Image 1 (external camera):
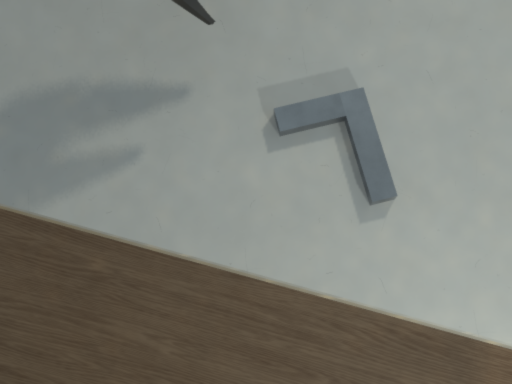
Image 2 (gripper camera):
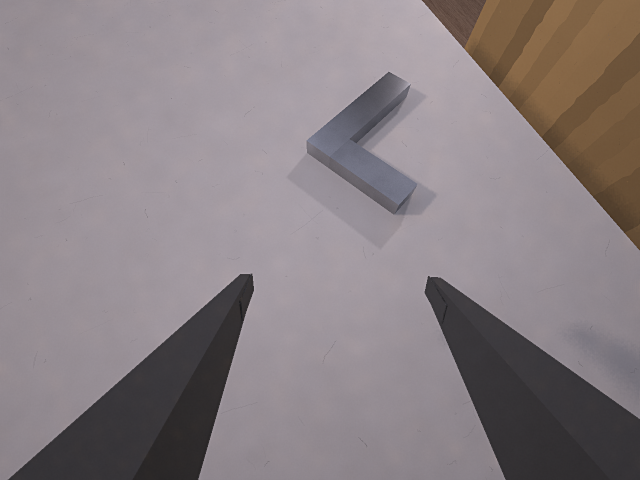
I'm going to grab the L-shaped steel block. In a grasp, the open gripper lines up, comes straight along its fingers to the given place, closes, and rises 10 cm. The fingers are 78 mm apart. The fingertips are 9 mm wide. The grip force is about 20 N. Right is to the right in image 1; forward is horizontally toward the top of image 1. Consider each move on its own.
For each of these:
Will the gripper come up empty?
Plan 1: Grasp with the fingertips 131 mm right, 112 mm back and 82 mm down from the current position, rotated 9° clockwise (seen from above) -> Yes
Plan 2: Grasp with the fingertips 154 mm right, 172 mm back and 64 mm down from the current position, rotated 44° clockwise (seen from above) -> Yes
